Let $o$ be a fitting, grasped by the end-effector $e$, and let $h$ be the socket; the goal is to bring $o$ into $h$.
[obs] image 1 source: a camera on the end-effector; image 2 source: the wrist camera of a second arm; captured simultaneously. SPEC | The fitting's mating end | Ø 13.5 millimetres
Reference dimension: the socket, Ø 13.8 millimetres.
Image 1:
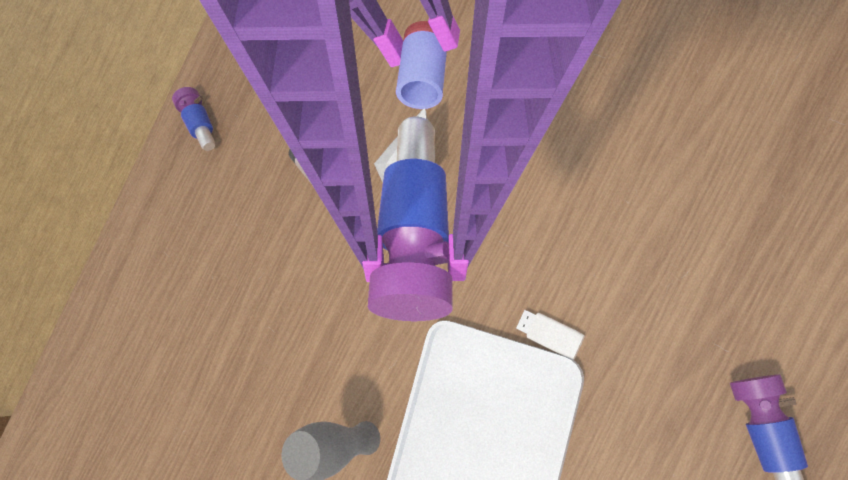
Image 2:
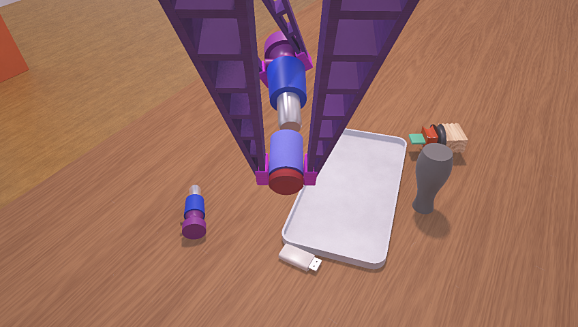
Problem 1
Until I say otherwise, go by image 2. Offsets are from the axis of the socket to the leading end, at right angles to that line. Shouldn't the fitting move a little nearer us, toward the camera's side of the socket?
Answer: Yes
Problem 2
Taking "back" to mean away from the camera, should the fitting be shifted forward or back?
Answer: forward
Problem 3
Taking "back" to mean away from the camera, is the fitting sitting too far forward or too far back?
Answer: too far back
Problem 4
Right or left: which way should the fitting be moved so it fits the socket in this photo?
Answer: left
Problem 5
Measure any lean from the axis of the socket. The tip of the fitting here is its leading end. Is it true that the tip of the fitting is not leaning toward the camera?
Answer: No
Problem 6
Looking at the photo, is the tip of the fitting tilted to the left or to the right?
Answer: To the right.
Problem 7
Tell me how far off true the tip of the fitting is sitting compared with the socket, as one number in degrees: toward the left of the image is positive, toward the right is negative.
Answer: -3°
